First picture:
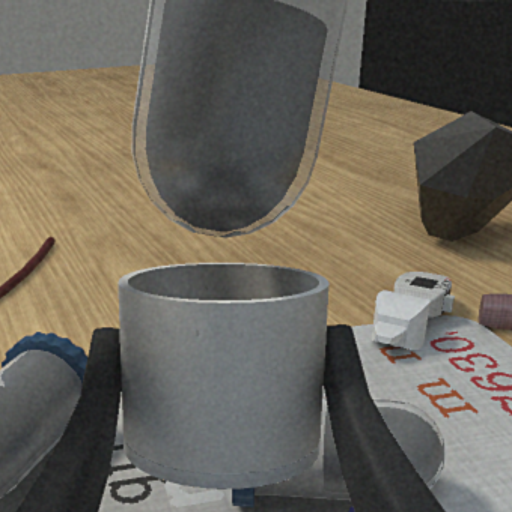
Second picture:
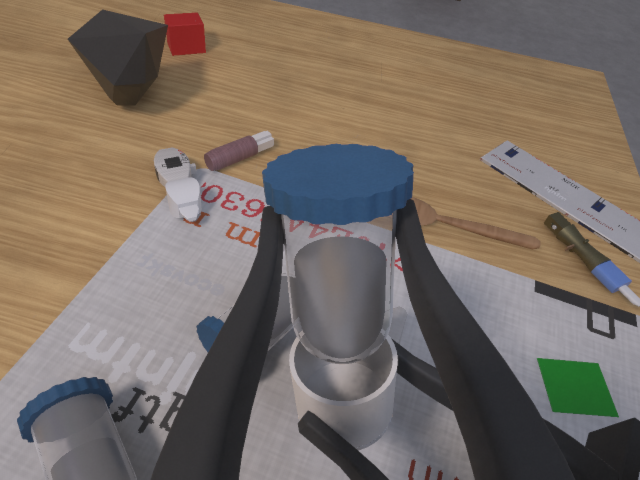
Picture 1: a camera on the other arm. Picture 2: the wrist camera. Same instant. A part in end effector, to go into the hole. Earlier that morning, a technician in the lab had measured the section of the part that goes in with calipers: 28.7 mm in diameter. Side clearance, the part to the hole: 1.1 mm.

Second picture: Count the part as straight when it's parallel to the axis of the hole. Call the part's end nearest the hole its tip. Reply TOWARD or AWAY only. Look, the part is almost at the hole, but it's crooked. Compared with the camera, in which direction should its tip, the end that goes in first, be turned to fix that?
AWAY

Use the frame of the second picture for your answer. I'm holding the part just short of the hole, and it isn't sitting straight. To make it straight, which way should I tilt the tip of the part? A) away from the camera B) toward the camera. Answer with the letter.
A

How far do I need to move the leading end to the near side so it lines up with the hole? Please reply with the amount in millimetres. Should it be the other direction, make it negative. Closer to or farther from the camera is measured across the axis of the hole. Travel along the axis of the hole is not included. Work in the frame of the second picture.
-2.8

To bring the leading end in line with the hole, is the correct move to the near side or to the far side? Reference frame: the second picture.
Far side

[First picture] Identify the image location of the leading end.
[208, 234]

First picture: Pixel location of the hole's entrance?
[222, 280]

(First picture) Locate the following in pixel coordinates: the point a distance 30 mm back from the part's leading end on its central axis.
[243, 33]

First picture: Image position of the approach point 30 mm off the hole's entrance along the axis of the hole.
[225, 82]

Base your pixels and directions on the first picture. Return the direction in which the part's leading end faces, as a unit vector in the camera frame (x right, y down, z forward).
[-0.17, 0.97, 0.20]

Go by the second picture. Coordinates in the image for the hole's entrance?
[343, 356]

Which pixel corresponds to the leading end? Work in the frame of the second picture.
[342, 349]

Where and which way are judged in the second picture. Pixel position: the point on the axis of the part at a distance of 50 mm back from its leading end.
[338, 196]

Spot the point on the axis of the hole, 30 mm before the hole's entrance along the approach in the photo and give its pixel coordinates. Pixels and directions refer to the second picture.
[340, 291]

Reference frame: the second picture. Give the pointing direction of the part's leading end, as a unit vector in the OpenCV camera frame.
[0.05, 0.87, 0.50]

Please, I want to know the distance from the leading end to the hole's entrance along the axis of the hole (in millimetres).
7.5 mm

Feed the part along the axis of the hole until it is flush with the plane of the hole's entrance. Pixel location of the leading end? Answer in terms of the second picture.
[343, 363]

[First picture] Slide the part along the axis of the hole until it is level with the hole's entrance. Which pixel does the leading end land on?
[208, 281]

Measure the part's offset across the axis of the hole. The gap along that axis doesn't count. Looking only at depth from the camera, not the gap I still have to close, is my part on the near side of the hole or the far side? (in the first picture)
It's on the near side.

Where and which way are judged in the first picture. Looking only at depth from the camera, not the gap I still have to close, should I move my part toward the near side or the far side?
Toward the far side.

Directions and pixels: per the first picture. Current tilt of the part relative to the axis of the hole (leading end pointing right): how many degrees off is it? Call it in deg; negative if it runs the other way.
-10
